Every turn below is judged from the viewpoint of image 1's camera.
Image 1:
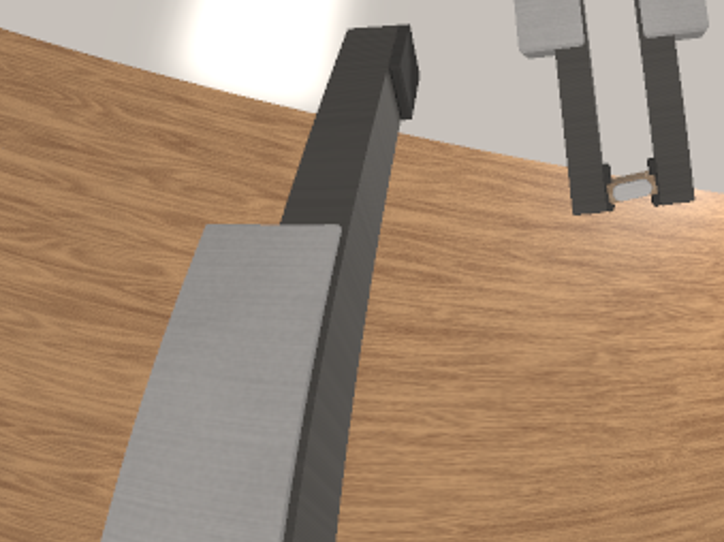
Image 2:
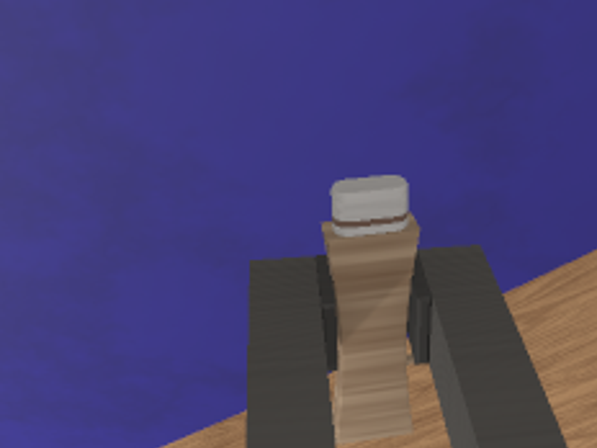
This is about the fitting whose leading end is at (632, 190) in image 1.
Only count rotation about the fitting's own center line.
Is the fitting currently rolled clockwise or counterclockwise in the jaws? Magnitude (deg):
6 degrees counterclockwise
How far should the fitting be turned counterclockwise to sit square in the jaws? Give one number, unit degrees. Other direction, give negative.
-6
